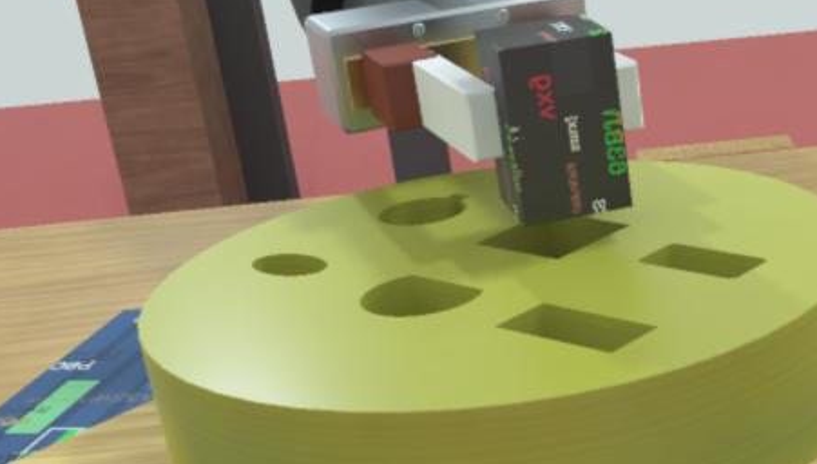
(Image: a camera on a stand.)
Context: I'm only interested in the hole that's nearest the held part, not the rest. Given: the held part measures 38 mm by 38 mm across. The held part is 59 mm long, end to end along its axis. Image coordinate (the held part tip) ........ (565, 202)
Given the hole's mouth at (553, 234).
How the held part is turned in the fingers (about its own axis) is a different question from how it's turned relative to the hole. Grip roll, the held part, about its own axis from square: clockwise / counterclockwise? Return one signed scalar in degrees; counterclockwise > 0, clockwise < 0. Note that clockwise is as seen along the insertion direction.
-5.8
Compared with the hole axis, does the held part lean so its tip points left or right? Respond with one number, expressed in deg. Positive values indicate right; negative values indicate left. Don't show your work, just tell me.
0.7
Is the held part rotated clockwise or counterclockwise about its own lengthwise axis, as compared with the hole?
Clockwise
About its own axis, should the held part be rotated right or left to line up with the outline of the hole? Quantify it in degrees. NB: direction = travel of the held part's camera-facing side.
34.0° right
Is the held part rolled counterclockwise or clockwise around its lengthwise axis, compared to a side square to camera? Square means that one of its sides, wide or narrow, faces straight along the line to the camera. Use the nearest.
Counterclockwise
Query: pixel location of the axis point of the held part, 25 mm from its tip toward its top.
(555, 132)
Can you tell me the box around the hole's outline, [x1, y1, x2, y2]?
[474, 211, 631, 259]
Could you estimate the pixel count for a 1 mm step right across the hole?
2.9
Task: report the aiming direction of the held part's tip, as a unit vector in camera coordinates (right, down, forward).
[0.08, 0.90, 0.43]
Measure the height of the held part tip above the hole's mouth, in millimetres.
10.7
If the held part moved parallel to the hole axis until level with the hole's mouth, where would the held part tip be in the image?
(569, 231)
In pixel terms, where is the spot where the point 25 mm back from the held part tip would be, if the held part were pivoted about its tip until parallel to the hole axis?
(556, 132)
